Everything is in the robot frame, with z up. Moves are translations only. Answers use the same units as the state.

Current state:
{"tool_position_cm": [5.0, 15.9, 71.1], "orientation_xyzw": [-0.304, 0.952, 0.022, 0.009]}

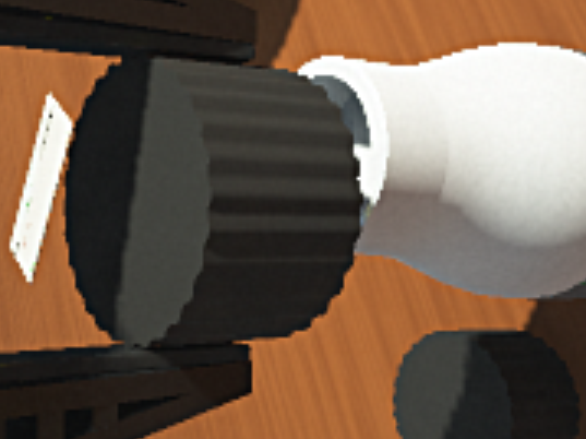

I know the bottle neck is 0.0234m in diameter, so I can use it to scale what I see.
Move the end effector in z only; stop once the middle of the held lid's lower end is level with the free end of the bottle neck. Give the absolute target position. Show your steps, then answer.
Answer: Now at [5.0, 15.9, 71.1]
Move by [0.0, 0.0, -1.3]
x: 5.0 + 0.0 = 5.0
y: 15.9 + 0.0 = 15.9
z: 71.1 - 1.3 = 69.8
Answer: [5.0, 15.9, 69.8]
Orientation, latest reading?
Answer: [-0.304, 0.952, 0.022, 0.009]
